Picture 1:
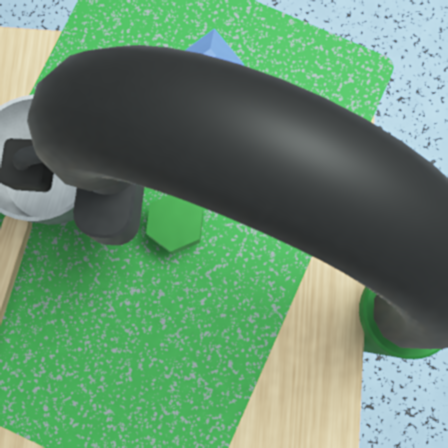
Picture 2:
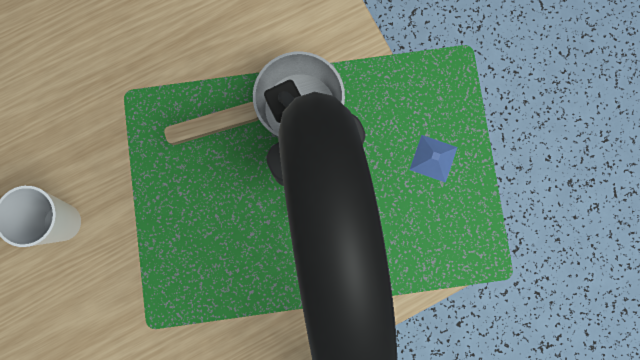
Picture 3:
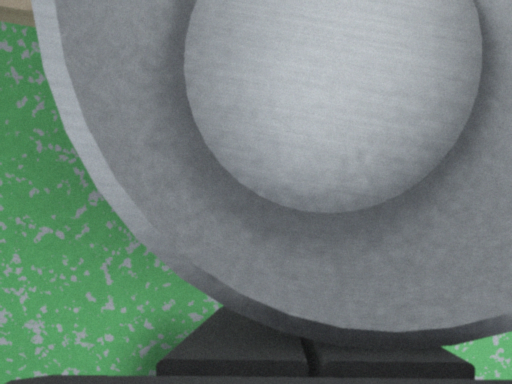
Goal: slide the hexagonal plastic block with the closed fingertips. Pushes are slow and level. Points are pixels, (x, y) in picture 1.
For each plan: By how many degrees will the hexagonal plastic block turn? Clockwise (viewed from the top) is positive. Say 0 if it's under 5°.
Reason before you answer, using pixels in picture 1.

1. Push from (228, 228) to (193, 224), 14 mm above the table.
Center of mass: (175, 223)
Looking along the push, its line passes 1 mm right of the center of mass.
That leaves almost no lever to turn it.
Answer: 0
